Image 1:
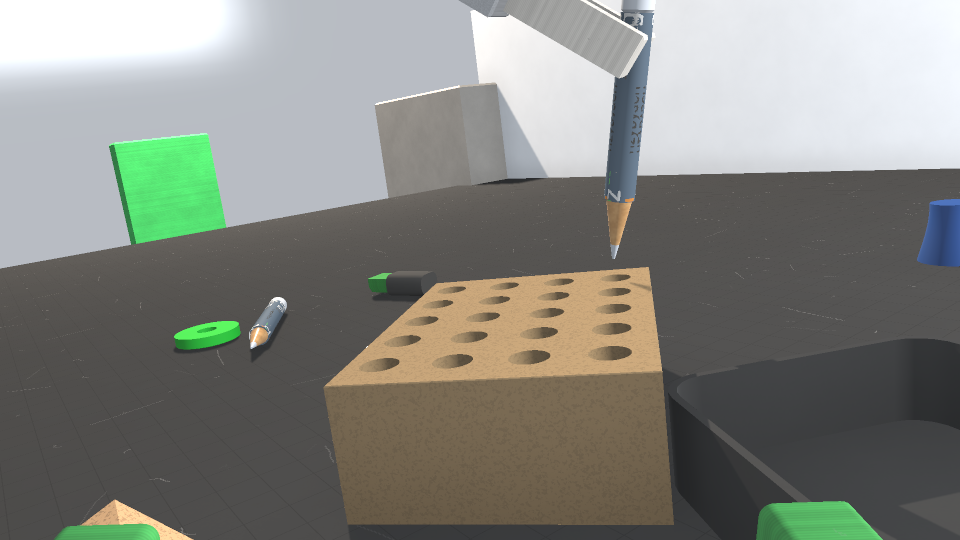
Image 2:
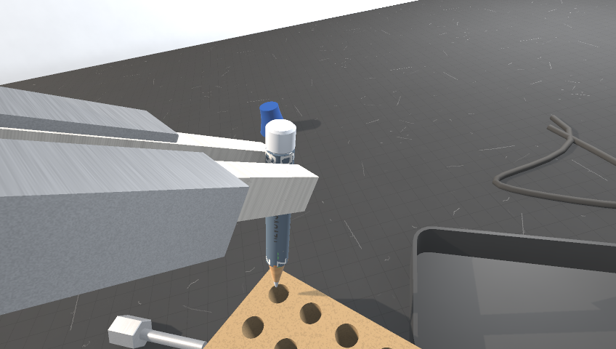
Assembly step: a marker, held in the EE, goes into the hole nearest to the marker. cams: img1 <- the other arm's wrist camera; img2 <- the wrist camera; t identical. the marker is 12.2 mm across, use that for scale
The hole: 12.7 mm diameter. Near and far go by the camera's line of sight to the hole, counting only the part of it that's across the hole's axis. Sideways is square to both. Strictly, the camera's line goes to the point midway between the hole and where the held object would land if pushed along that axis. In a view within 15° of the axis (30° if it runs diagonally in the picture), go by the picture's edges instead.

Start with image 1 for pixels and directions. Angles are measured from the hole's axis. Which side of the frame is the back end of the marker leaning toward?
Right
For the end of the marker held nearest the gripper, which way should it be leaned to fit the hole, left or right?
left
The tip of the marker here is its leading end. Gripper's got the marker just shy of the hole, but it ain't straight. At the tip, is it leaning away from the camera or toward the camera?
Away
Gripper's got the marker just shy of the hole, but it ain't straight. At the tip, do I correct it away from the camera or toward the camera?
Toward
